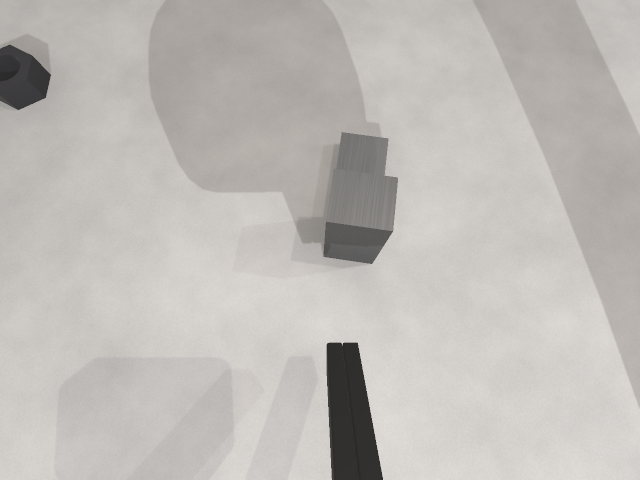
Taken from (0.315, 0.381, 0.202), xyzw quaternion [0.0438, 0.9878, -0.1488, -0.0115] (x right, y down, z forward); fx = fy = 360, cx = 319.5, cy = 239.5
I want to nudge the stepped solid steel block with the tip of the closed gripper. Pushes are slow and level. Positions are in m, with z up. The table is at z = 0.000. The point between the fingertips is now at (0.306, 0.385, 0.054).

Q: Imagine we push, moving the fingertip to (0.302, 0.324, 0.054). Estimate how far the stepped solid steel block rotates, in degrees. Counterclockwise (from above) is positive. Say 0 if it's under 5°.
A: -8

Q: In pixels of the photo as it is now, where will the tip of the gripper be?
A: (335, 213)

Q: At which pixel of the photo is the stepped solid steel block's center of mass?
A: (356, 207)

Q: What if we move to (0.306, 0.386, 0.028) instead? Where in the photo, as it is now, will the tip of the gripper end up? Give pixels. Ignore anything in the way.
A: (338, 361)

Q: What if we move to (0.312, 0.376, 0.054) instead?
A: (324, 337)

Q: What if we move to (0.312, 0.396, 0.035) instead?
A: (327, 387)
